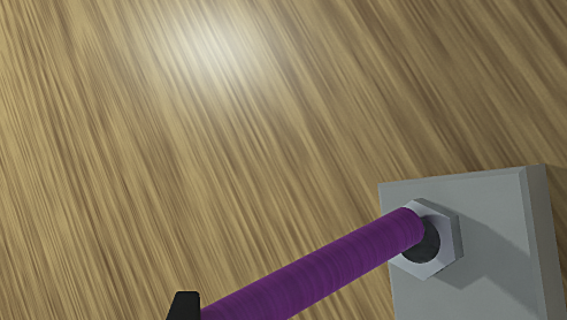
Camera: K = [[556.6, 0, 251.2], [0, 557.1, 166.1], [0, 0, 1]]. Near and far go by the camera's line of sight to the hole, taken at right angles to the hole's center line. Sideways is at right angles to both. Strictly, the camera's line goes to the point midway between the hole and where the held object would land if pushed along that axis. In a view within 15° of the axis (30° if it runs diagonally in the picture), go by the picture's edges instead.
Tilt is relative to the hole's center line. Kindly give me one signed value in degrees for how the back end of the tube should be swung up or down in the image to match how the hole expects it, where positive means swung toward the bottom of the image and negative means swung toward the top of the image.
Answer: -8°
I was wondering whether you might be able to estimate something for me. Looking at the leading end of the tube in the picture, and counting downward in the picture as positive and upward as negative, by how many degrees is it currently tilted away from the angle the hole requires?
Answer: -8°
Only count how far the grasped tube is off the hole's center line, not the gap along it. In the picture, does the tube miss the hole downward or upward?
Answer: It misses upward in the picture.
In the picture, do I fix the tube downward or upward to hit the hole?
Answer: Fix it downward in the picture.
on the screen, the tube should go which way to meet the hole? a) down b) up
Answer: a
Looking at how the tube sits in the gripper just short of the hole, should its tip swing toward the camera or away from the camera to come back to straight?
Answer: Its tip should swing 18° away from the camera.
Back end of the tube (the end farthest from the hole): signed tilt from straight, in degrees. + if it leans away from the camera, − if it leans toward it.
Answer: 18°
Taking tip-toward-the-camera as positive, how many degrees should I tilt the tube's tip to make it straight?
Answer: -18 degrees
